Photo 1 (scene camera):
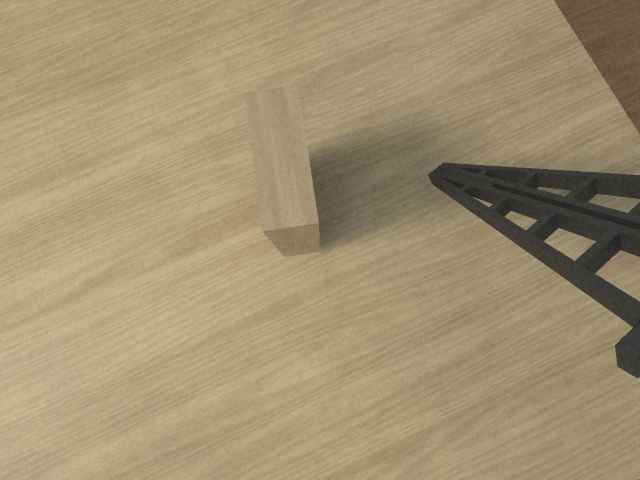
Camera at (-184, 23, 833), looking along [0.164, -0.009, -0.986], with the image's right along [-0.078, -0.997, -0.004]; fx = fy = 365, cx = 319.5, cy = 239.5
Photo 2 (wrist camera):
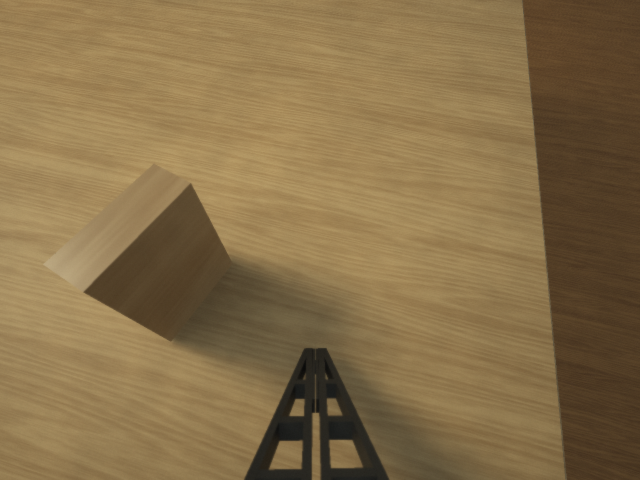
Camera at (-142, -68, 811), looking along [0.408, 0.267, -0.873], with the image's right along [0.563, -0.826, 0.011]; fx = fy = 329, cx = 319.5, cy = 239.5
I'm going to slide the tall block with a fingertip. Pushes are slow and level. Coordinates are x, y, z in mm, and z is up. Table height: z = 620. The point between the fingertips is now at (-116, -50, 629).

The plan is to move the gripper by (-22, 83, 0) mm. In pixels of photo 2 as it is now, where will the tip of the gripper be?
(173, 301)

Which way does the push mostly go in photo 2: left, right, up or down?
left

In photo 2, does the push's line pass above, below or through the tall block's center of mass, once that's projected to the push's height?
Below it

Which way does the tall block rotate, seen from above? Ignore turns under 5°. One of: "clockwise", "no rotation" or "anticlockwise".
clockwise

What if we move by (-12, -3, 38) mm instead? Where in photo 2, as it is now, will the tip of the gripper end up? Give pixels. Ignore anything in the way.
(303, 366)

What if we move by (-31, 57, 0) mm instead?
(195, 342)

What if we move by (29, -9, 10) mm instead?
(360, 314)

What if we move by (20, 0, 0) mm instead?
(336, 322)
